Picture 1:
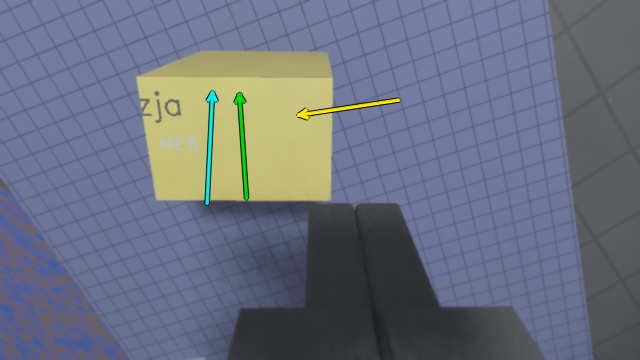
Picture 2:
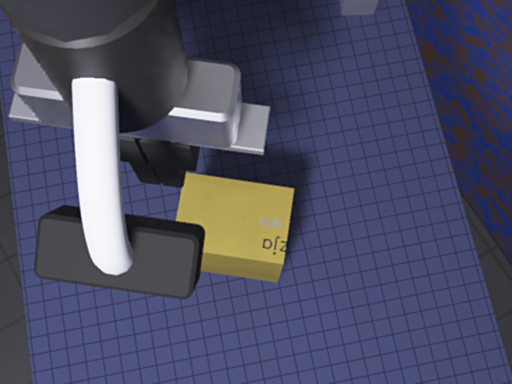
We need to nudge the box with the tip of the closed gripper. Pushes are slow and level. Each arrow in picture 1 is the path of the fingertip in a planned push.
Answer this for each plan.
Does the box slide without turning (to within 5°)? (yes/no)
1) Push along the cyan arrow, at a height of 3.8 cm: no
